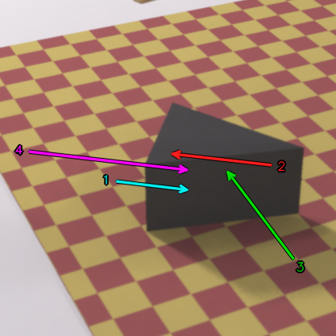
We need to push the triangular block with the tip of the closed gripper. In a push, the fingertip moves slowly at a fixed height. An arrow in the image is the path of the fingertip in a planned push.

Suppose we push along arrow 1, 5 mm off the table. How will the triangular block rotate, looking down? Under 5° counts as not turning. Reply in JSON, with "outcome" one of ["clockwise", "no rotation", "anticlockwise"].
{"outcome": "no rotation"}
